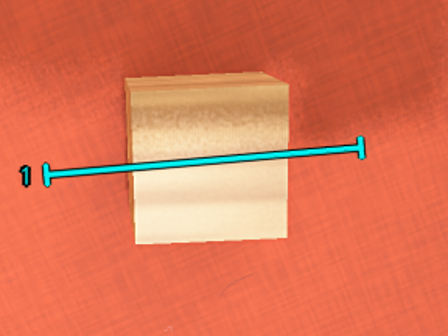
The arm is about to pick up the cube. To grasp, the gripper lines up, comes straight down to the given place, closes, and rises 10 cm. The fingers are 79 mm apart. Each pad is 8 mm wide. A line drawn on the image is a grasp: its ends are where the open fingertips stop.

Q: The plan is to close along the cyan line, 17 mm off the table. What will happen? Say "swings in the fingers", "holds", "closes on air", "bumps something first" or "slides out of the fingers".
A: holds
